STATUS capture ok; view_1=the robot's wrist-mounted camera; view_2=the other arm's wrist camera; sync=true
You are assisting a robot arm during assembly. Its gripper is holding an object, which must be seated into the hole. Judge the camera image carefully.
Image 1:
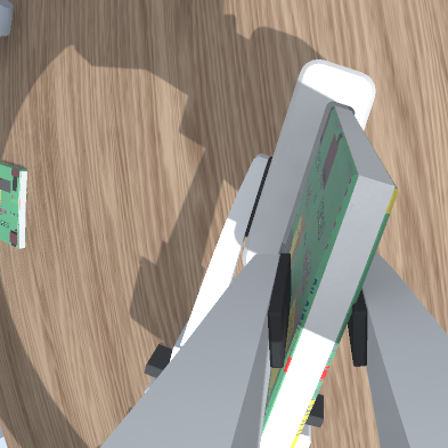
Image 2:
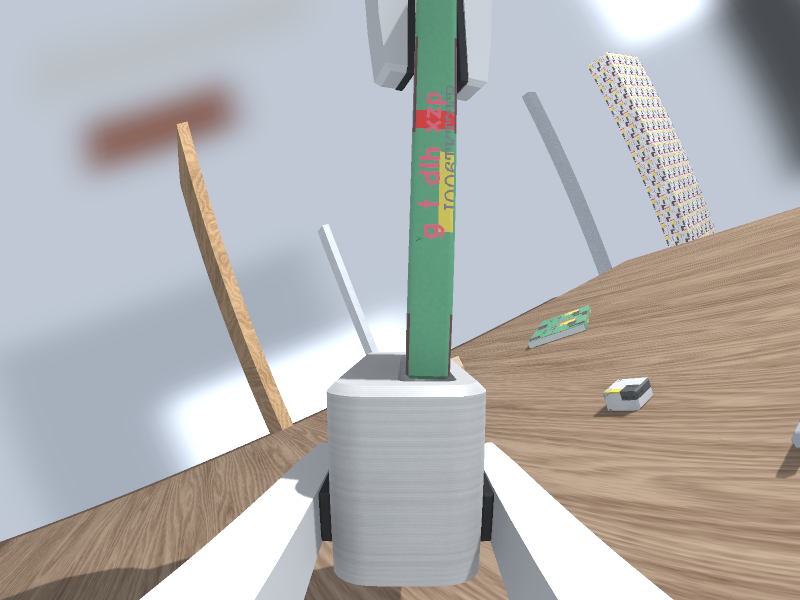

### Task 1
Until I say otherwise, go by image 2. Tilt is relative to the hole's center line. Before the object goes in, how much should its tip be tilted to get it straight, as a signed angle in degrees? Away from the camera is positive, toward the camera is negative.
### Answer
-5°
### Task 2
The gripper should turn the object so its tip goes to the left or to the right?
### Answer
So the tip goes to the right.
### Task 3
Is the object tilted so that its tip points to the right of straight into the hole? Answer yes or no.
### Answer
no
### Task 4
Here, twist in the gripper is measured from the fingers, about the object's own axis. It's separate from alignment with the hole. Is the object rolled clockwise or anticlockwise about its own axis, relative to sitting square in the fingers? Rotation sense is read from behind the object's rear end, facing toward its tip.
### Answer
clockwise
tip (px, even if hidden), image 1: [315, 191]
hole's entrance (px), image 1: [314, 189]
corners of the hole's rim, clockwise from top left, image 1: [328, 99], [356, 108], [301, 274], [274, 266]
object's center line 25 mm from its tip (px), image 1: [315, 212]
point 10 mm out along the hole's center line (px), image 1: [314, 194]
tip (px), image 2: [422, 352]
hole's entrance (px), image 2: [421, 364]
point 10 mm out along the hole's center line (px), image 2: [421, 324]
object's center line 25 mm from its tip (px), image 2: [425, 252]
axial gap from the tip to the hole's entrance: 3 mm
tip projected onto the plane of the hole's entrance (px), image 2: [422, 364]
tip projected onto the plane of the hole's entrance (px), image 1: [315, 189]
